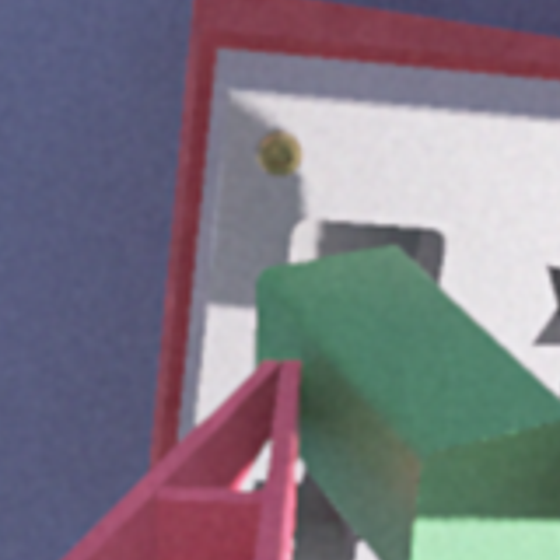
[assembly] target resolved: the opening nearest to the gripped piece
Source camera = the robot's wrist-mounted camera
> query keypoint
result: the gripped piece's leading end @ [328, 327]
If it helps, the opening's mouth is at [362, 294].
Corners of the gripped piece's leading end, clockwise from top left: [255, 268], [404, 243], [394, 380], [252, 410]
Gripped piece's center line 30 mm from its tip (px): [493, 506]
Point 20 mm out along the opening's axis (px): [395, 389]
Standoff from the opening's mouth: 10.7 mm
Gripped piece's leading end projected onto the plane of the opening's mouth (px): [314, 279]
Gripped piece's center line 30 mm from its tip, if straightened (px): [378, 501]
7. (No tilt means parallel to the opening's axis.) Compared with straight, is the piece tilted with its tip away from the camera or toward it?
It's tilted with its tip toward the camera.
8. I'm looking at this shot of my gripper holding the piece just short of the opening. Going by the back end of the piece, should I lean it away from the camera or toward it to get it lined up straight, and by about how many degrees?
Toward the camera, 9°
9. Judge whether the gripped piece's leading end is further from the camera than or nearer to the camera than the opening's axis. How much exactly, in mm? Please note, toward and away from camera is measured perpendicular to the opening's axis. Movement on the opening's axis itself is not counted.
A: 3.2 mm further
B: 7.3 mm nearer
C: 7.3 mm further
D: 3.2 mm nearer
D
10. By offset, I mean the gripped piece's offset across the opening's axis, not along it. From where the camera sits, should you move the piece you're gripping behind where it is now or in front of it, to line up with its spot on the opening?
Behind
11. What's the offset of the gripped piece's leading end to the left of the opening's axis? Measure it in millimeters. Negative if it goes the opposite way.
4.0
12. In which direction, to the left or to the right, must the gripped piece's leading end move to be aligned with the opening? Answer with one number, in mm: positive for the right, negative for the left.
4.0
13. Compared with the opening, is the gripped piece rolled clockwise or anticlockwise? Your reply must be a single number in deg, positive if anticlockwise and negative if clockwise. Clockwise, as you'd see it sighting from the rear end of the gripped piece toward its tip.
6
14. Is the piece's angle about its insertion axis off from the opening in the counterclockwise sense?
Yes.
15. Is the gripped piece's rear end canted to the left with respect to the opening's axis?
No
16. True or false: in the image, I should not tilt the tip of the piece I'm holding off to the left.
True
